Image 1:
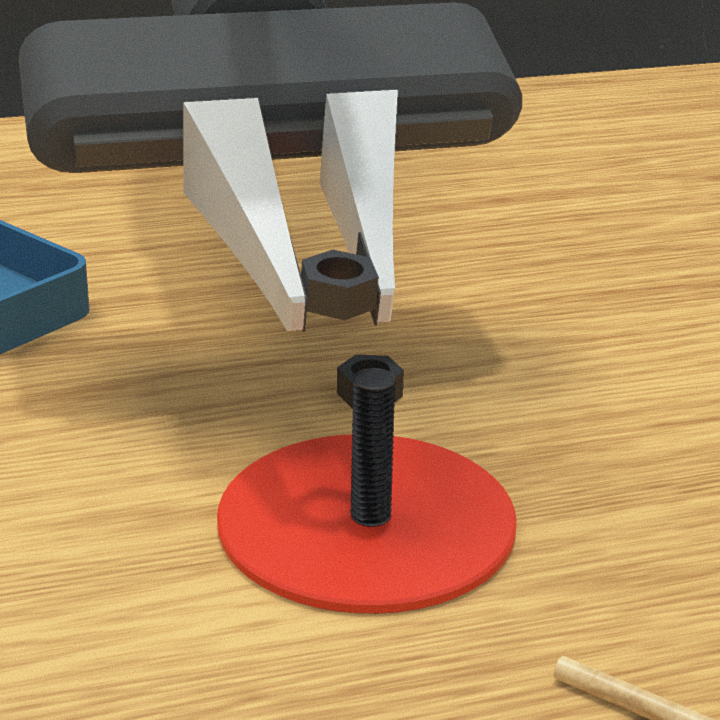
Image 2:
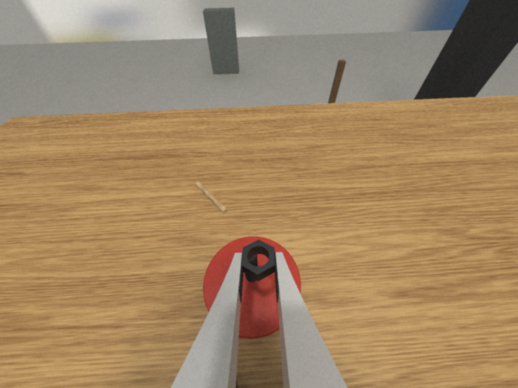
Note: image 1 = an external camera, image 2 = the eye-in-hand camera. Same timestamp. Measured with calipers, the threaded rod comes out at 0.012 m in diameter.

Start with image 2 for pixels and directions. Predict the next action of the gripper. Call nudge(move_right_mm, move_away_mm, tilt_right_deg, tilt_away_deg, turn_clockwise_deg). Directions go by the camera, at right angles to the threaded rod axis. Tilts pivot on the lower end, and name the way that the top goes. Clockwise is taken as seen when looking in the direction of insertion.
nudge(-6.1, 14.5, 2, -4, 0)
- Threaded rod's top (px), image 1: (374, 377)
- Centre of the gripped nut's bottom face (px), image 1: (337, 300)
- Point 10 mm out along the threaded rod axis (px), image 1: (375, 345)
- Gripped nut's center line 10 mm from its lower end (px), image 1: (340, 268)
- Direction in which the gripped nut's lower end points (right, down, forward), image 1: [-0.07, 0.85, 0.52]
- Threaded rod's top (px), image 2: (249, 254)
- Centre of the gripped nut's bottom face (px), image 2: (259, 263)
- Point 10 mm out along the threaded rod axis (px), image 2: (248, 248)
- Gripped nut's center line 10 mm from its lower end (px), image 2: (258, 256)
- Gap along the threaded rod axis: 17.3 mm
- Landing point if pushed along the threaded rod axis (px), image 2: (259, 273)
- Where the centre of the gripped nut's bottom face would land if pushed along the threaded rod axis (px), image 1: (337, 356)
